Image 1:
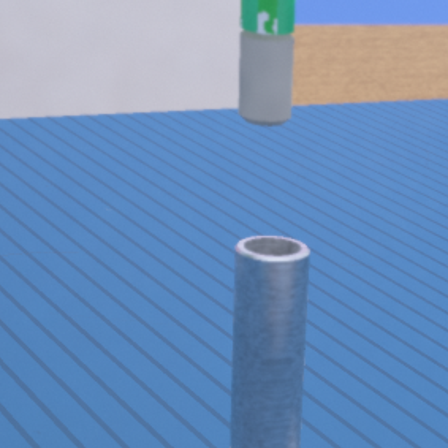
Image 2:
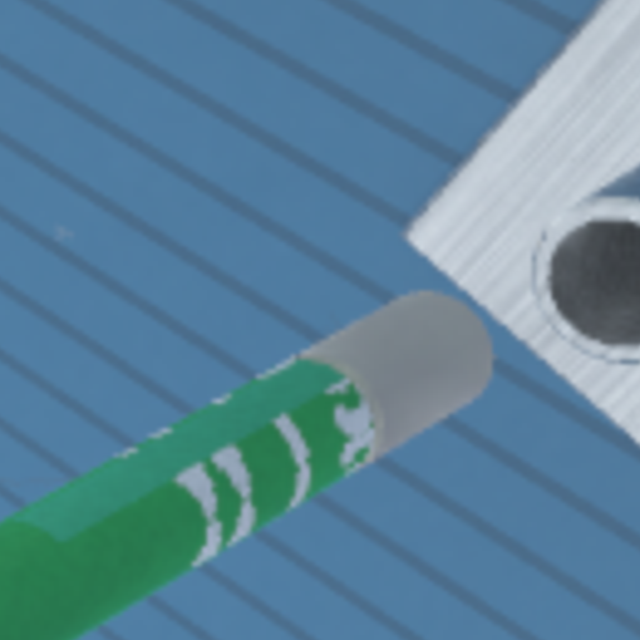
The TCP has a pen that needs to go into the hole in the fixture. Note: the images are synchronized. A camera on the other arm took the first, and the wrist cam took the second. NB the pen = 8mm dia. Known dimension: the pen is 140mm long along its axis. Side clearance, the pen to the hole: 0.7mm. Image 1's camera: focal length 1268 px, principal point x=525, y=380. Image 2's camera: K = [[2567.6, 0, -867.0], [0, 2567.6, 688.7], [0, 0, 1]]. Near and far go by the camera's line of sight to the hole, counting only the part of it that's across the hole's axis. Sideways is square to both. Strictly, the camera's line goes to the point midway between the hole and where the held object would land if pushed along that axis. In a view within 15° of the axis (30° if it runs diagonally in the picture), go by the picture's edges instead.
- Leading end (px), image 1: x=264, y=120
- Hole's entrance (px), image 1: x=272, y=246
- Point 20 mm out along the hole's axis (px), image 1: x=277, y=125
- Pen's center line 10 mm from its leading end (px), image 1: x=266, y=55
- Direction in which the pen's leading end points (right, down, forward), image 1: [-0.12, 0.90, 0.43]
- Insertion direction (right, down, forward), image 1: [-0.11, 0.91, 0.40]
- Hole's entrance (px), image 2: x=616, y=283
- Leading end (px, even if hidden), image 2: x=441, y=345
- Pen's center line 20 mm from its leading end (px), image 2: x=254, y=454
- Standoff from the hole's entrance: 21.4 mm
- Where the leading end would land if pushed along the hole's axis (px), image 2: x=615, y=232
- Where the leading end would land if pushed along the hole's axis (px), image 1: x=260, y=252
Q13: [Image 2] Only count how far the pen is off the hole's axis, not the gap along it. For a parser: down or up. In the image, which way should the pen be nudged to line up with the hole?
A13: down
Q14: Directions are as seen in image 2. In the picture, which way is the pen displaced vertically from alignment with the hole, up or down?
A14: Up
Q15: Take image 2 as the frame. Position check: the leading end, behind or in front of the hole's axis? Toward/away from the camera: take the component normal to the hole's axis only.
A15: In front
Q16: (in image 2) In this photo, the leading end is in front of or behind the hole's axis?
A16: In front
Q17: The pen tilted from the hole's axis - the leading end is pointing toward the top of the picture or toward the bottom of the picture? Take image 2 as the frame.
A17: Down
